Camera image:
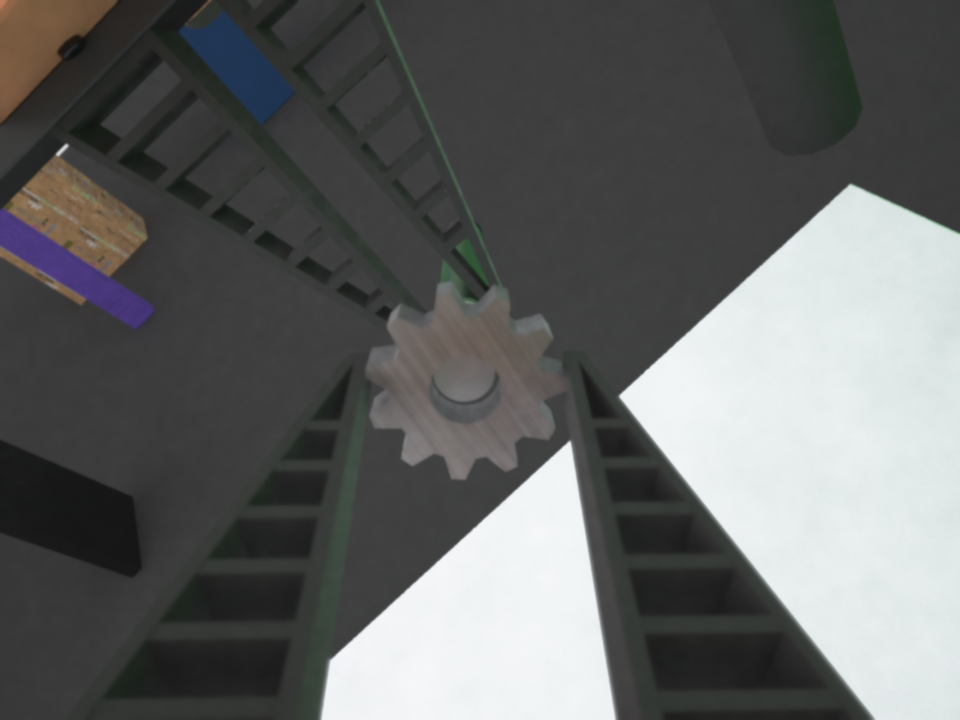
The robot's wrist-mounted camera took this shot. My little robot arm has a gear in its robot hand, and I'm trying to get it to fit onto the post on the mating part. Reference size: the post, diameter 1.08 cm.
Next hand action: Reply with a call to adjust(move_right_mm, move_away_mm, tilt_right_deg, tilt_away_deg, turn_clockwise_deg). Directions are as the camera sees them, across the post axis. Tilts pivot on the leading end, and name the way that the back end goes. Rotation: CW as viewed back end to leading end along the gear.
adjust(-0.3, 0.1, 0, 0, 0)
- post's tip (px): (464, 373)
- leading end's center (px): (465, 373)
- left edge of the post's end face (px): (433, 373)
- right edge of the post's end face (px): (494, 373)
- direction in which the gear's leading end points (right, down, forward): [-0.02, -0.35, 0.94]

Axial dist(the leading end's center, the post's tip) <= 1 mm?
yes
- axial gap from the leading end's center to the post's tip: 0 mm
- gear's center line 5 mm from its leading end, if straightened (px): (465, 384)
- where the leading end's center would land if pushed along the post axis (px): (465, 373)
